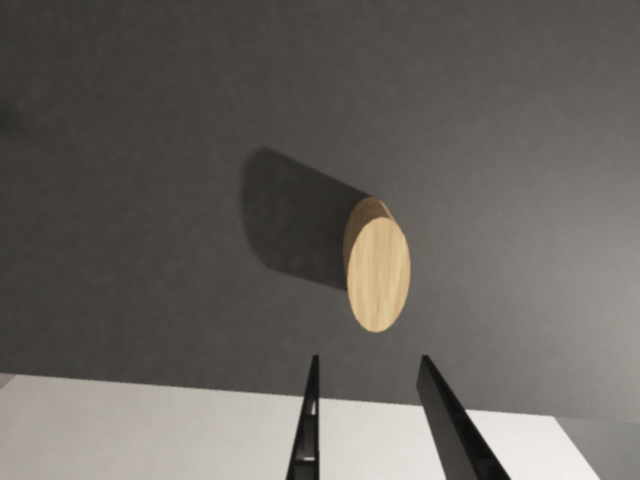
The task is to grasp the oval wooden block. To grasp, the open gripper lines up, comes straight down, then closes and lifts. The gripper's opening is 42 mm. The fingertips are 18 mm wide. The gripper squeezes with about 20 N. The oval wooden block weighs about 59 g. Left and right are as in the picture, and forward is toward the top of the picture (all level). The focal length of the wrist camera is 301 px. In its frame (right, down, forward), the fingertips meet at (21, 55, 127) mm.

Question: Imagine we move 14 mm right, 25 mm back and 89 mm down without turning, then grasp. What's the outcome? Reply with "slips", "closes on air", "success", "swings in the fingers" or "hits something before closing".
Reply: success

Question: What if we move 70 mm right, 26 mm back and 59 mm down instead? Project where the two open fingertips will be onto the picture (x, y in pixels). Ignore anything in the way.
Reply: (429, 323) and (494, 324)

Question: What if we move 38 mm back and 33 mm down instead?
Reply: (318, 373) and (392, 373)
